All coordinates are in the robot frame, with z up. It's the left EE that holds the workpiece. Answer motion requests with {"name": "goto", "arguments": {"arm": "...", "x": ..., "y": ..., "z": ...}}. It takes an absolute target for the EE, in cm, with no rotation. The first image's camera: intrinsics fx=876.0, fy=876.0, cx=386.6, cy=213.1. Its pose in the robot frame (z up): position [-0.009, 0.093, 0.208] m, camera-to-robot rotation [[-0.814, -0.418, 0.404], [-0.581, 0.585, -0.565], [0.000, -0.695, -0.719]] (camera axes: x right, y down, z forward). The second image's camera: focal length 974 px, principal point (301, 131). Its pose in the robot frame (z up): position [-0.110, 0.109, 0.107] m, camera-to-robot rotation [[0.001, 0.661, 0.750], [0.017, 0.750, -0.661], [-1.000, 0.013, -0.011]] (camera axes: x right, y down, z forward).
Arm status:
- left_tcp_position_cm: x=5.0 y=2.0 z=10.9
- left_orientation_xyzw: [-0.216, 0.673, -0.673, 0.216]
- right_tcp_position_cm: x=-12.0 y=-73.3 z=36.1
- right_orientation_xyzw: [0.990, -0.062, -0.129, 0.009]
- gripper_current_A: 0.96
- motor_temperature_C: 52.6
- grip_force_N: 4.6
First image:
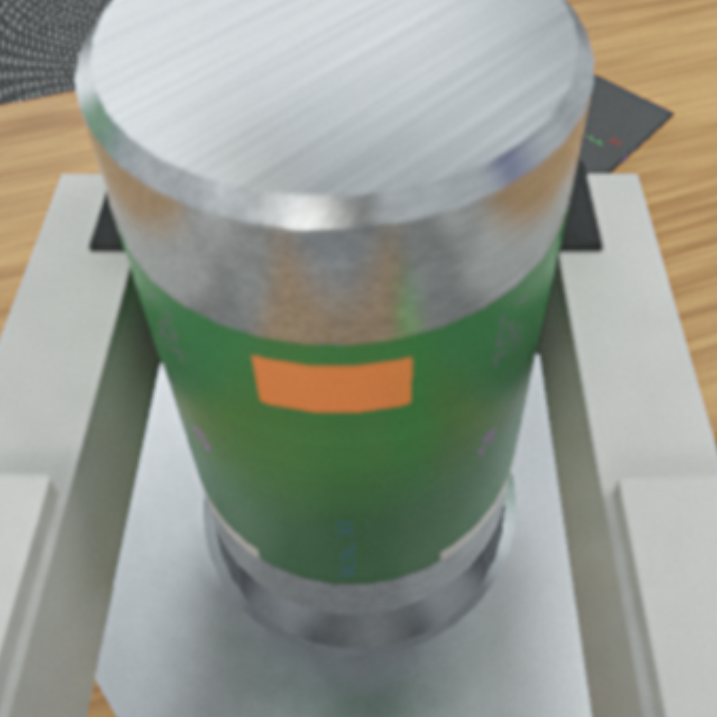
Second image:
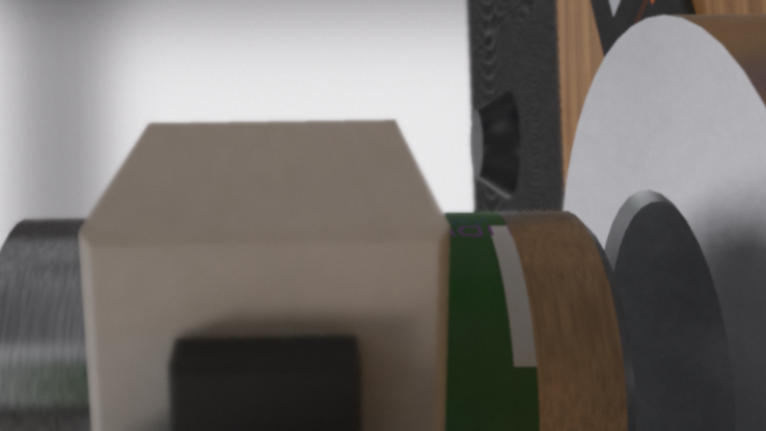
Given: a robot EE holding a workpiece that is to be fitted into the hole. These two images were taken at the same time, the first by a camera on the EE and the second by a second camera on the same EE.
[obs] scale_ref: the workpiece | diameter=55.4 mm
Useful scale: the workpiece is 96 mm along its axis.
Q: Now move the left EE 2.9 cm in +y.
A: {"name": "goto", "arguments": {"arm": "left", "x": 5.0, "y": 4.9, "z": 10.9}}
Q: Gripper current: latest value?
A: 0.96 A
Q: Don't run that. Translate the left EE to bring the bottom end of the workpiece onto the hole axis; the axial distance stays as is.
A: {"name": "goto", "arguments": {"arm": "left", "x": 5.0, "y": 1.9, "z": 10.9}}
